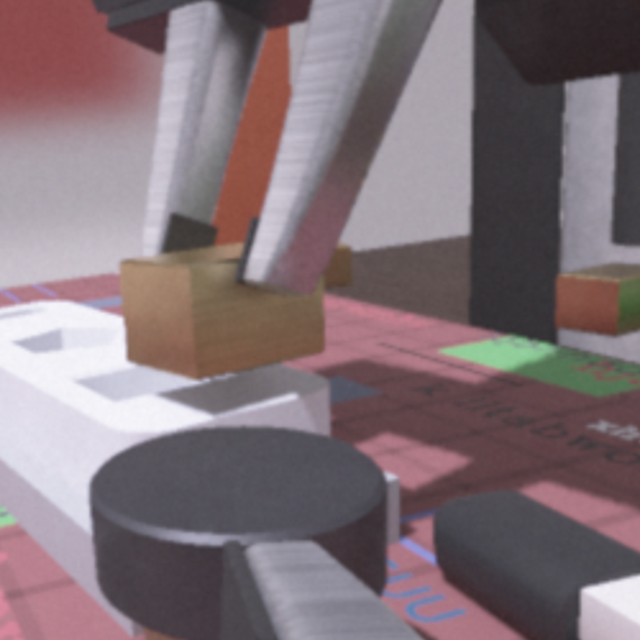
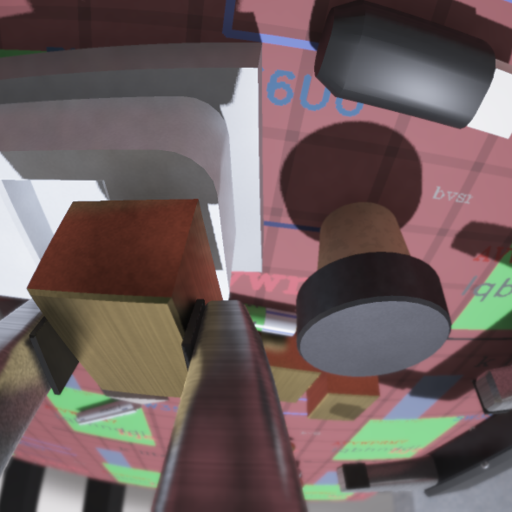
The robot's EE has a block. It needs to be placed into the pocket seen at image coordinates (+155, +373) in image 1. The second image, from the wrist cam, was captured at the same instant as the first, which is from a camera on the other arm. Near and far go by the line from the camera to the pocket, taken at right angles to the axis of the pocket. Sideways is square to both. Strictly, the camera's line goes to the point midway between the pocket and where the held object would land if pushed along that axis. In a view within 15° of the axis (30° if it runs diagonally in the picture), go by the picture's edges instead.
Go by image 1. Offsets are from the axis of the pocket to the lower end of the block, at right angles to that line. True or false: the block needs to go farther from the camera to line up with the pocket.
True

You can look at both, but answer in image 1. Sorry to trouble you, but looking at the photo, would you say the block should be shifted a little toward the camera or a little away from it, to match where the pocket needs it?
away

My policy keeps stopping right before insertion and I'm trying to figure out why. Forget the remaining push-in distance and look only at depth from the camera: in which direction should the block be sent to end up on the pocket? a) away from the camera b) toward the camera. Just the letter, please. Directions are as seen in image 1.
a

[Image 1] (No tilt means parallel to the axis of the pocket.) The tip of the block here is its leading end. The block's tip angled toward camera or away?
toward

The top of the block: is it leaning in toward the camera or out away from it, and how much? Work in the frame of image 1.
Out away from the camera, 2 degrees

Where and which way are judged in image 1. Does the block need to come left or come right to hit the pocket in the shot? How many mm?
Left, 17 mm

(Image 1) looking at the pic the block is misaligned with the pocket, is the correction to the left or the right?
to the left

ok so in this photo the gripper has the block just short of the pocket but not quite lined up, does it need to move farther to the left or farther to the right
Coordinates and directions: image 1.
farther to the left
